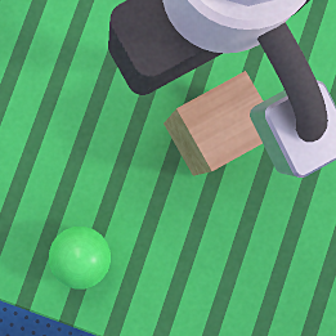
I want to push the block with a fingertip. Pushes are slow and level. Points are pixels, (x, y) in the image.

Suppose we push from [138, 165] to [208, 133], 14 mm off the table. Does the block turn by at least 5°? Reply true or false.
false
